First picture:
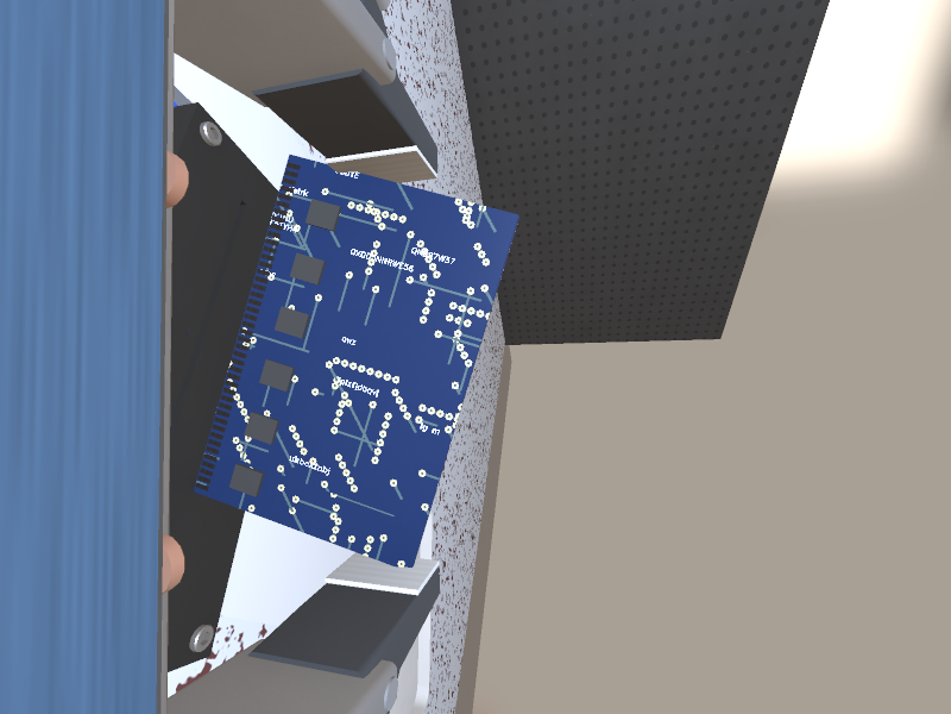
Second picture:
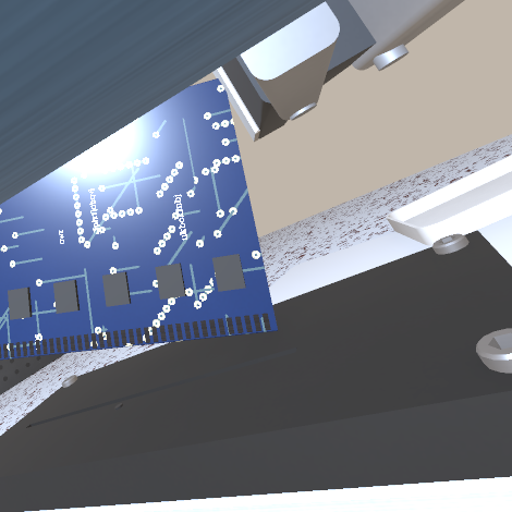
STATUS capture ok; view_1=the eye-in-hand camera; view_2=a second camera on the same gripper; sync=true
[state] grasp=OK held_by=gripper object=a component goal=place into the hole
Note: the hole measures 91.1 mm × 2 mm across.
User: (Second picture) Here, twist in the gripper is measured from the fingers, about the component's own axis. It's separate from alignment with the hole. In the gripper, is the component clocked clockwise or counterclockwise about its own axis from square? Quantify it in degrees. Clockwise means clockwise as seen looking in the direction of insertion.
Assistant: Counterclockwise, 1°
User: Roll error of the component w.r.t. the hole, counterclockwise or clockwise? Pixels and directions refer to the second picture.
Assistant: Counterclockwise
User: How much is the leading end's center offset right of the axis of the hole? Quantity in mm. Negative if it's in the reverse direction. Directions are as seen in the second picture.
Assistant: -2.9
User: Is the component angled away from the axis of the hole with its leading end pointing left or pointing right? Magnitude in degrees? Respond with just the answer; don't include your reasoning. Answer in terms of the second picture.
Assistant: Left, 19°
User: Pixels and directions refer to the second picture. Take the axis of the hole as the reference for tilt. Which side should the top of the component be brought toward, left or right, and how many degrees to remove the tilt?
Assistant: Left, 19°
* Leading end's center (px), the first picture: (242,325)
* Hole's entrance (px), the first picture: (200,337)
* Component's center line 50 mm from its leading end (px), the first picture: (422,382)
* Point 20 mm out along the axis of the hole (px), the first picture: (264,335)
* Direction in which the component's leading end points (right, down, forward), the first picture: [-0.95, -0.29, 0.11]
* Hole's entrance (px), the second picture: (128,397)
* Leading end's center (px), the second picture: (91,349)
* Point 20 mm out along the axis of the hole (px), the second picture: (91,322)
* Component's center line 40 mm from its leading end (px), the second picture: (73,194)
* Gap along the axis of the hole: 14.2 mm
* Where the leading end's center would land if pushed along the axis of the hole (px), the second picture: (117,404)
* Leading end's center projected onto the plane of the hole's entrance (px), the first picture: (197,327)
